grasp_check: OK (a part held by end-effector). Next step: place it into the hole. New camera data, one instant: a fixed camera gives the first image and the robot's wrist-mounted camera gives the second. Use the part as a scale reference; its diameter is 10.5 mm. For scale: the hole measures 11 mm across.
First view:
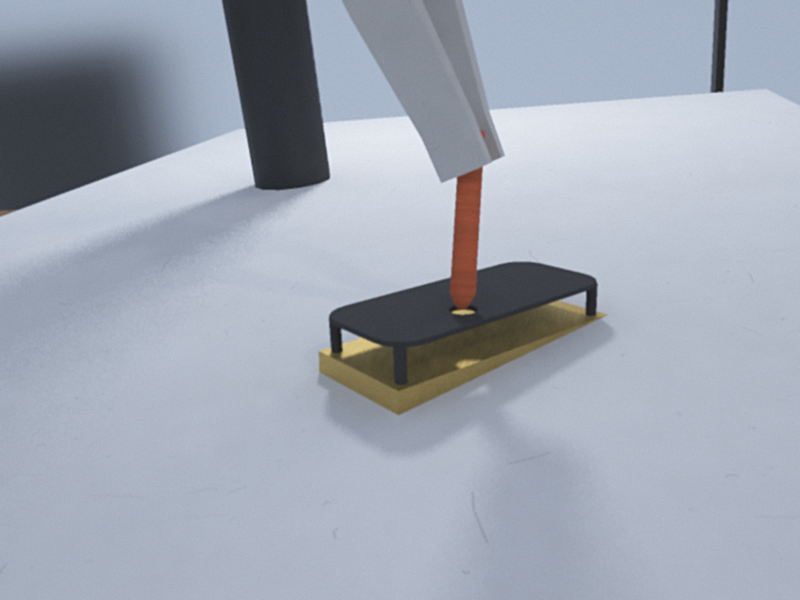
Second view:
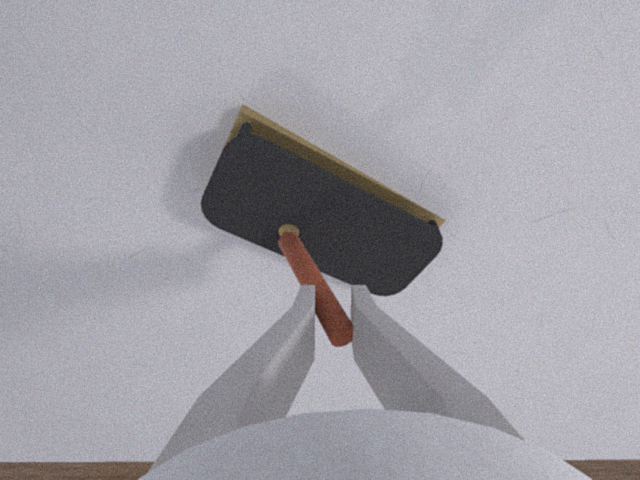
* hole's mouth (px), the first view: (463, 309)
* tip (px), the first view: (461, 308)
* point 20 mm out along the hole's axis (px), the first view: (462, 262)
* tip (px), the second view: (284, 234)
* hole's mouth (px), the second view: (288, 233)
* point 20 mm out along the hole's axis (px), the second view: (285, 258)
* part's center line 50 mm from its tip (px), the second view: (320, 297)
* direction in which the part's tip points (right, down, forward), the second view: [-0.37, -0.52, 0.77]
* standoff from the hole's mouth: 0.8 mm
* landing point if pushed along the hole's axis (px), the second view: (285, 233)
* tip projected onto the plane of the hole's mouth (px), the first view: (461, 310)
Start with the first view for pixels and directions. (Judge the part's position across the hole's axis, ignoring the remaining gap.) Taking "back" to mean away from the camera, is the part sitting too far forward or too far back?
too far forward
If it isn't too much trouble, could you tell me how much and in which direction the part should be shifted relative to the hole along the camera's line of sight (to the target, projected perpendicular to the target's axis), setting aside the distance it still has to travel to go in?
1.8 mm away from the camera
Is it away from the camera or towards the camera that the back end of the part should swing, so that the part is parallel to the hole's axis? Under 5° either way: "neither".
towards
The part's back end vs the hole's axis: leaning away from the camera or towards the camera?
away
